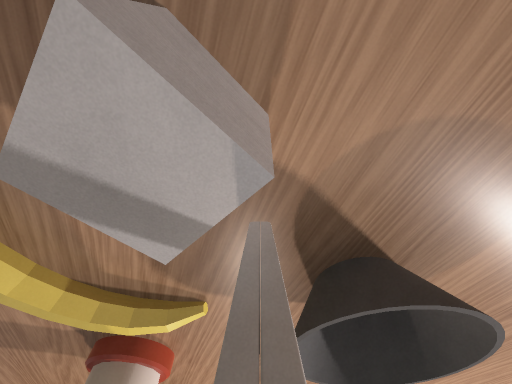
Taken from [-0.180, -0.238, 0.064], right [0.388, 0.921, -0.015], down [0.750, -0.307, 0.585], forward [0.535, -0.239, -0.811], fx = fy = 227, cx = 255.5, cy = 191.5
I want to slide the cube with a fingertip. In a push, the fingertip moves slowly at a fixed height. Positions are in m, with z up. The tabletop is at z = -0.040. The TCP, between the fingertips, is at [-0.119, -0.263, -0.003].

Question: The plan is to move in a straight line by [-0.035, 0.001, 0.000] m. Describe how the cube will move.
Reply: It slides, and turns counterclockwise by about 20° (seen from above).

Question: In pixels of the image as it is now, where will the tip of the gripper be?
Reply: [222, 157]

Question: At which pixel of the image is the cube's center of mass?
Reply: [166, 137]

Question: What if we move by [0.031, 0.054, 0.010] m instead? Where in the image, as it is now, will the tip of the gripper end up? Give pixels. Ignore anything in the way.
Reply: [418, 263]

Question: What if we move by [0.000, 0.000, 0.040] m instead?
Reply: [260, 336]

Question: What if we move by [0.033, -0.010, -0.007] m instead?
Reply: [265, 266]

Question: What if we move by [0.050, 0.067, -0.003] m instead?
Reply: [432, 256]

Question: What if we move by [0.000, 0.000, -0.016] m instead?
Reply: [260, 204]
